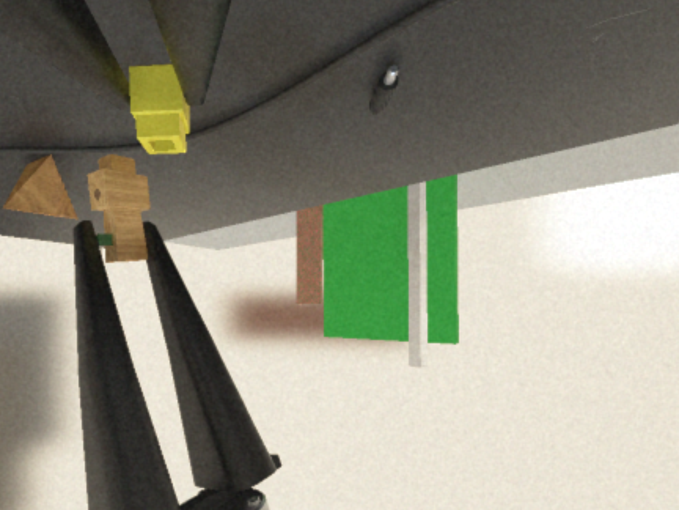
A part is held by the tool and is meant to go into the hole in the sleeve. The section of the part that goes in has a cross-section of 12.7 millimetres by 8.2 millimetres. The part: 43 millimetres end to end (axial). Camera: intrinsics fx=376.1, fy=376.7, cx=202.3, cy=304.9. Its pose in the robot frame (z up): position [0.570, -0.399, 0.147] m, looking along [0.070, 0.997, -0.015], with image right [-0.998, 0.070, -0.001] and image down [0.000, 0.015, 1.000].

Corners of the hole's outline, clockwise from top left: (147,140), (171,140), (176,150), (154,151)
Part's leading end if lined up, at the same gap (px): (163,147)
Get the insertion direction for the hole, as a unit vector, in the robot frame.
[0.01, -0.12, -0.99]
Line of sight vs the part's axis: 74 degrees
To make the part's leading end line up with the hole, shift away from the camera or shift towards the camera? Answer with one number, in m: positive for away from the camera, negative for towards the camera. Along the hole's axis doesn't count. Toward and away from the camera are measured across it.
-0.017
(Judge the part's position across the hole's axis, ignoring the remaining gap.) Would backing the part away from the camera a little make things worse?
Yes
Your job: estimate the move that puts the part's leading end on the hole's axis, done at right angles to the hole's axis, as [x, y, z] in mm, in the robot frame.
[-22.0, -12.5, 1.4]
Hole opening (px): (162,146)
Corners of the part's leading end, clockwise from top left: (99,158), (110,153), (133,158), (121,163)
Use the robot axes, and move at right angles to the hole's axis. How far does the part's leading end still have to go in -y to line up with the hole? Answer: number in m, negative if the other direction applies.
+0.013
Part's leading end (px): (116,158)
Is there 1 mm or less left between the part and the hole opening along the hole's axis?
Yes
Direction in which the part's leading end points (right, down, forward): [-0.09, -0.99, -0.10]
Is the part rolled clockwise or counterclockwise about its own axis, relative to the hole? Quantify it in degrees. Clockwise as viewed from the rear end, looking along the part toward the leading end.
35 degrees counterclockwise
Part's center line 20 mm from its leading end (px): (121,207)
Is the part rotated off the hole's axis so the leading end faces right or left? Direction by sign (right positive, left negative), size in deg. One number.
-4
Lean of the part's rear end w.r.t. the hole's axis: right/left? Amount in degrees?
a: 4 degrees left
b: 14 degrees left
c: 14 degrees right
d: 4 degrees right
d
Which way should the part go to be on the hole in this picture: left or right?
right
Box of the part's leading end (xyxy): [99, 153, 133, 163]
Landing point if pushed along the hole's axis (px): (116,157)
